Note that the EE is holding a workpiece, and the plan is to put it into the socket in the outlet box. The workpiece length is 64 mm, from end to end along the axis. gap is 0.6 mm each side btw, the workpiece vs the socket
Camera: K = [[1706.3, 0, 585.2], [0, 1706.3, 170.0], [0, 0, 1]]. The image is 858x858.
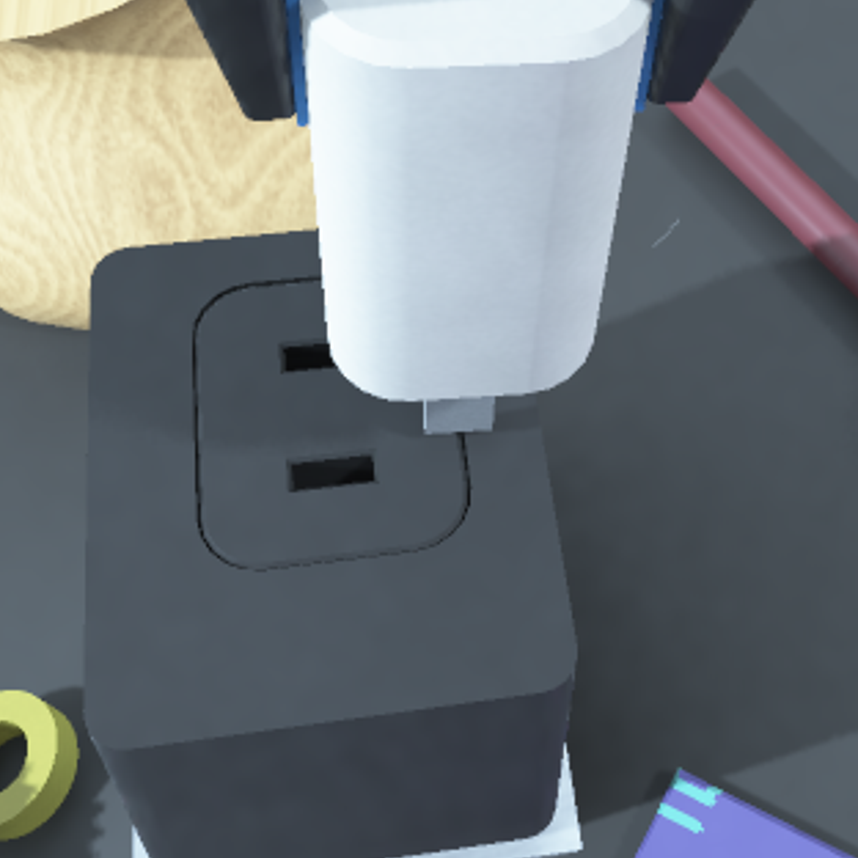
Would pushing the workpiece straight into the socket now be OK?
Not yet. Swing the workpiece's tail end 3° further from the camera, pivoting on its tip. Turn it 3° anticlockwise, as seen from its tail end. Shift the workpiece 12.0 mm to the left and 2.8 mm nearer to the camera. Then slide it straight in.

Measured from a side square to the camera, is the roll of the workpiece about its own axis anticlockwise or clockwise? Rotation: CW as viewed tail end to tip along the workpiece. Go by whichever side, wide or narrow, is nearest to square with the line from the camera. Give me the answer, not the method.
anticlockwise

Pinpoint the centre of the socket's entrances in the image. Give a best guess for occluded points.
(327, 410)

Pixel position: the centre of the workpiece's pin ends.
(453, 366)

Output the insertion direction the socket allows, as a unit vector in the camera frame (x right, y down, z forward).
[-0.06, 0.61, 0.79]

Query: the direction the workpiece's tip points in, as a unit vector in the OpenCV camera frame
[-0.08, 0.57, 0.82]

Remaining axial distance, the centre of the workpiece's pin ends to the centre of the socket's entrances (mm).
1.6 mm

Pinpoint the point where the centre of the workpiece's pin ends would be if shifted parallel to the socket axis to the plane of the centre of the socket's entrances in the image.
(453, 374)
